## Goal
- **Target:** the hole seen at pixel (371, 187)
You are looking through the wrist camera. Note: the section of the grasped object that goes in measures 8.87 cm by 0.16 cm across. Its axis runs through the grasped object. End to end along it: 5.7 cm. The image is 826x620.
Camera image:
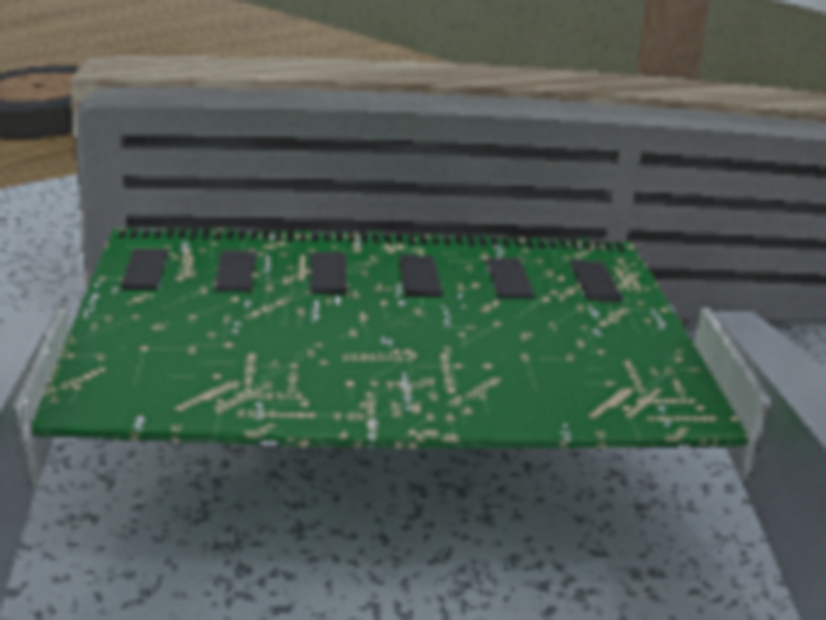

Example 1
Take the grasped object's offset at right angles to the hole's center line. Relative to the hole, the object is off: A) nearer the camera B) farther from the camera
B

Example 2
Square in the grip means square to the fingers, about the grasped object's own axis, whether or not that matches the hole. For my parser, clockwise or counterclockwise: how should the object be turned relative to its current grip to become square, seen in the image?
counterclockwise

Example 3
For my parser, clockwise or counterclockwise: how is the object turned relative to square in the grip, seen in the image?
clockwise

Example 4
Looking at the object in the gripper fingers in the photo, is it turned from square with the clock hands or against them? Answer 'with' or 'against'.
with
